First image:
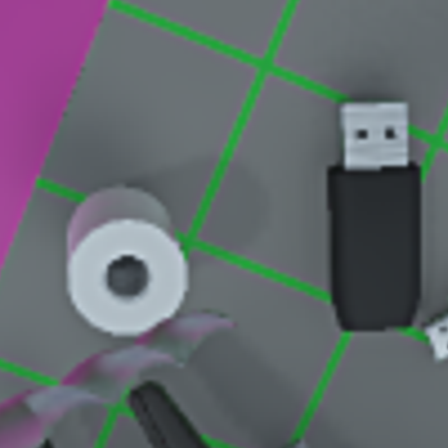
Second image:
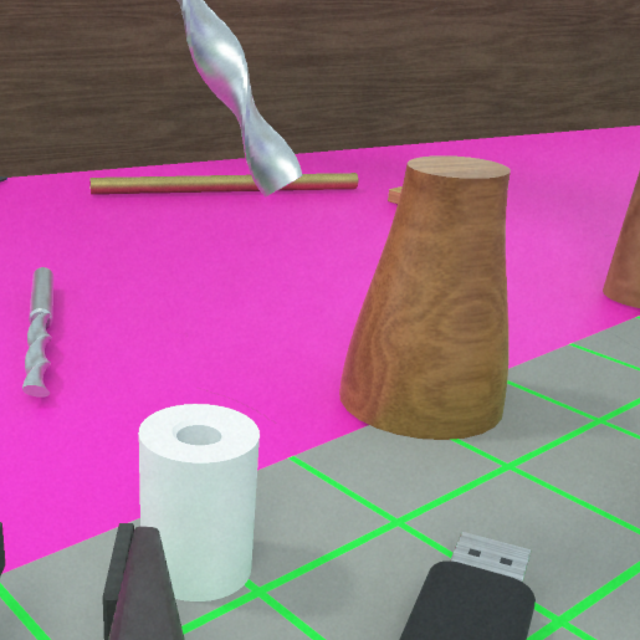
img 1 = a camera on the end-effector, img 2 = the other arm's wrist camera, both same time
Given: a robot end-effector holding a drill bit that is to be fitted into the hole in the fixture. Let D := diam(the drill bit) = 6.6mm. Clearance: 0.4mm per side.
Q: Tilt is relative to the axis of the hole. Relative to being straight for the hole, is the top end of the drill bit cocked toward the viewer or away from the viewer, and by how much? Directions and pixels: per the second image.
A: Away from the viewer, 17°
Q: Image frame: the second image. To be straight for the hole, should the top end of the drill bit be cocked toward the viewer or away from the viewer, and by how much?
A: Toward the viewer, 17°
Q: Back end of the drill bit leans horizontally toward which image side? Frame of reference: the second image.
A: Left
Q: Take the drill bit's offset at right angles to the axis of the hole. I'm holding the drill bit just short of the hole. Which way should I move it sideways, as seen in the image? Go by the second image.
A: Left.
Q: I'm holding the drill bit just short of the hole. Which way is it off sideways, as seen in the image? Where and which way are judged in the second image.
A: Right.
